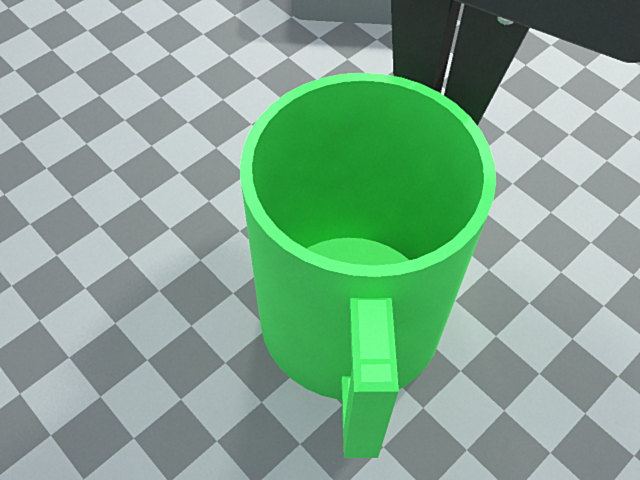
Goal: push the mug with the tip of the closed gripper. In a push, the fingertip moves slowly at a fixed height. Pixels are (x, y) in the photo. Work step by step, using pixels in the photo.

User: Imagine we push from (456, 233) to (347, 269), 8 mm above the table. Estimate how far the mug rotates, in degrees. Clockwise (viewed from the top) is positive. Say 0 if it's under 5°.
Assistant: Center of mass: (357, 275)
Looking along the push, its line passes 22 mm right of the center of mass.
Pushing on the right turns it counterclockwise.
Answer: -31
